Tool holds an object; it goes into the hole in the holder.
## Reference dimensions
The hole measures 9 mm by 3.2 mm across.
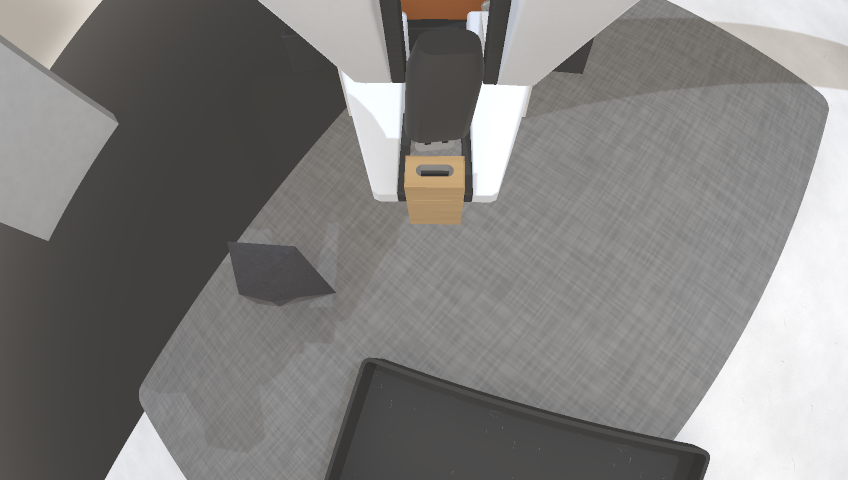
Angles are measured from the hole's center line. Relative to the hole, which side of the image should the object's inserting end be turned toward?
Right
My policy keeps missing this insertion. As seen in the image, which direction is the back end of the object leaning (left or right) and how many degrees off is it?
Right, 5 degrees
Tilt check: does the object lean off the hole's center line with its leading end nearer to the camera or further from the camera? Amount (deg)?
0°
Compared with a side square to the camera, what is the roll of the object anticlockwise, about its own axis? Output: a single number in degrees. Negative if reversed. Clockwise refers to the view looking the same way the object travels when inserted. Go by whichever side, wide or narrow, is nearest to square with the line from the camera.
17
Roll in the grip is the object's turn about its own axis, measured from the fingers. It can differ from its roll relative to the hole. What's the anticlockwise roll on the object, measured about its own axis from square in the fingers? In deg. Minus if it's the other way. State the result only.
11
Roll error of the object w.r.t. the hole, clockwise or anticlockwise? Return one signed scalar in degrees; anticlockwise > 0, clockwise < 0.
10
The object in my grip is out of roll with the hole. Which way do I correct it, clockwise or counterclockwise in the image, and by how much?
Clockwise, by 10°.
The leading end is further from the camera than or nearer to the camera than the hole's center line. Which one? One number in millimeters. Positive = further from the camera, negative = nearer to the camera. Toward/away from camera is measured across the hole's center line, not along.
0.0
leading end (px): x=434, y=145
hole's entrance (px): x=434, y=170
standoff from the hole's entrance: 11.3 mm
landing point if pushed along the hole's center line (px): x=434, y=170
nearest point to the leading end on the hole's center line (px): x=434, y=145
